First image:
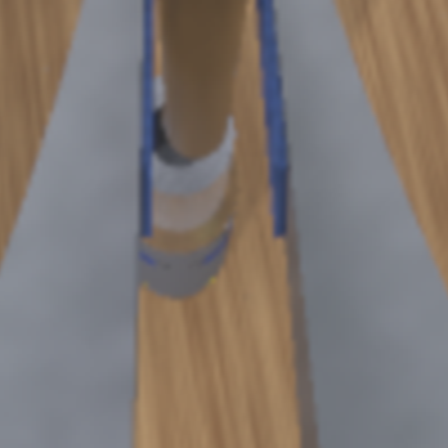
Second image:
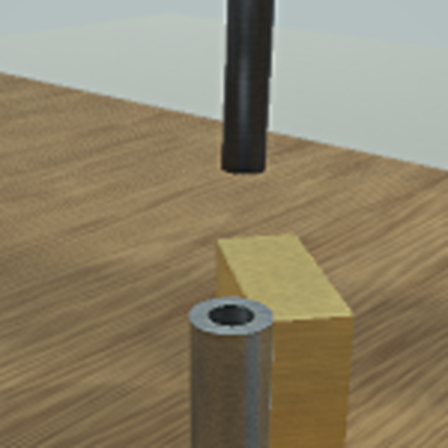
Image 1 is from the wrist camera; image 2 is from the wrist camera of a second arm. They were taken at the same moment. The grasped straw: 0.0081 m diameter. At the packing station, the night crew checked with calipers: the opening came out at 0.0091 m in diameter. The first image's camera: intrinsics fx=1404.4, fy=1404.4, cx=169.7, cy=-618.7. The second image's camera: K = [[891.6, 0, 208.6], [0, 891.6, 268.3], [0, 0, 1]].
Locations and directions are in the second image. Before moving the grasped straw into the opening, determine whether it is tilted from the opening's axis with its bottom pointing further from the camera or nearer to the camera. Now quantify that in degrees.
1° nearer
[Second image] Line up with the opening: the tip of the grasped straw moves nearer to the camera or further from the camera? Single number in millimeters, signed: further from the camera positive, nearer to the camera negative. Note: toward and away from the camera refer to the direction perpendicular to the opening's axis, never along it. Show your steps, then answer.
Bottom at (243, 168), opening at (231, 315)
Gap along the axis ≈ 27.5 mm
Pushed straight in, it lands at (241, 305)
Its miss has a component of 9.7 px further from the camera
Scale that way ≈ 2.3 px/mm
Offset = 9.7 / 2.3 = 4.2 mm
Answer: -4.2
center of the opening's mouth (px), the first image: (178, 132)
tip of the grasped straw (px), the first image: (196, 123)
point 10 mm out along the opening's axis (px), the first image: (179, 117)
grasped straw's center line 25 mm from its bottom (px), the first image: (198, 84)
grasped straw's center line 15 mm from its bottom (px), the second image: (247, 85)
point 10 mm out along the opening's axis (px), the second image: (231, 266)
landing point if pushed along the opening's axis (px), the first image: (193, 164)
